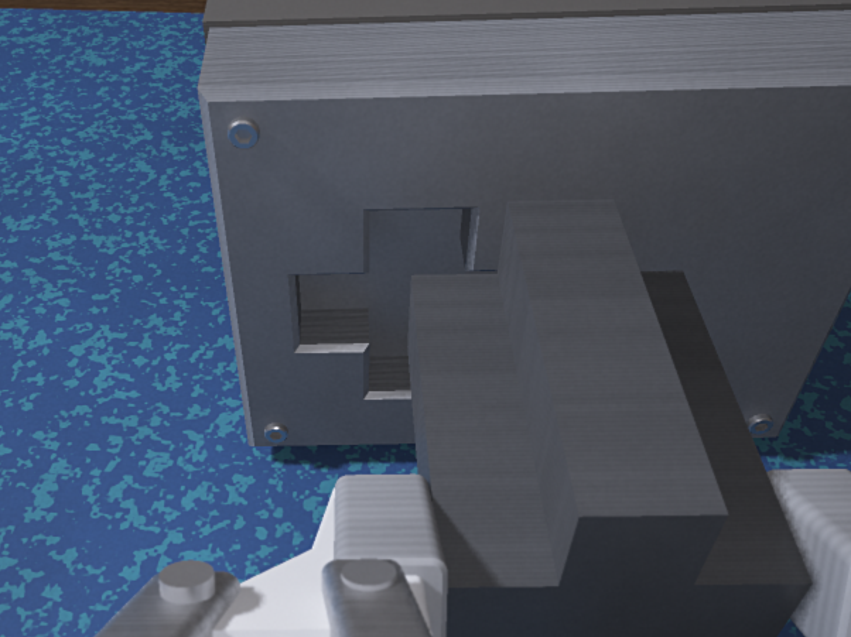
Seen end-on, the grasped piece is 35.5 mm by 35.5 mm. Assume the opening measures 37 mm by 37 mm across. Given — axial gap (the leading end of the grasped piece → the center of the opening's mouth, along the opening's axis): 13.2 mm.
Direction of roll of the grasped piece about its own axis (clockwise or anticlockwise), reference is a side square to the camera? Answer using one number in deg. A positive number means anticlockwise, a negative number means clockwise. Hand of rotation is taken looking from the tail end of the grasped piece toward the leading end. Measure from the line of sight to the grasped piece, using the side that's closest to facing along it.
-18

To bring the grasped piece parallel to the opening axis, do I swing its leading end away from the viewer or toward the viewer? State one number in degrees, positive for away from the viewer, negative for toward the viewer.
0

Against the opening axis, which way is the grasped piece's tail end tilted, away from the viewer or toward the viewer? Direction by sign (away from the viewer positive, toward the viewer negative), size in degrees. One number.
0

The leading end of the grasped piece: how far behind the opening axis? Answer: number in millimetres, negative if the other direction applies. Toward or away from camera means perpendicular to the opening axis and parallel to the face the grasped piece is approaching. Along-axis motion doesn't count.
-8.2

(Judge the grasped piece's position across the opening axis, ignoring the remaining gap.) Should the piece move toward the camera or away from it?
away

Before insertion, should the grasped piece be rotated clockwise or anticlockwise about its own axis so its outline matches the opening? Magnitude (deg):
0 deg

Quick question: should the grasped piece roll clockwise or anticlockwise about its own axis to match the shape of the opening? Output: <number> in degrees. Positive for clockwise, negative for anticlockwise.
0
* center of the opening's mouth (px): [415, 312]
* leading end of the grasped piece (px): [539, 310]
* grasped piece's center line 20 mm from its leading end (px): [565, 418]
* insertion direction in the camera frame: [0.00, -0.73, 0.68]
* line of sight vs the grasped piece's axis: 43 deg
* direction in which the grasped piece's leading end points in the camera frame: [0.00, -0.73, 0.68]
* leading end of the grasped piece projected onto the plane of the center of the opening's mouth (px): [525, 250]
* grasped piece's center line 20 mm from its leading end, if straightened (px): [565, 418]
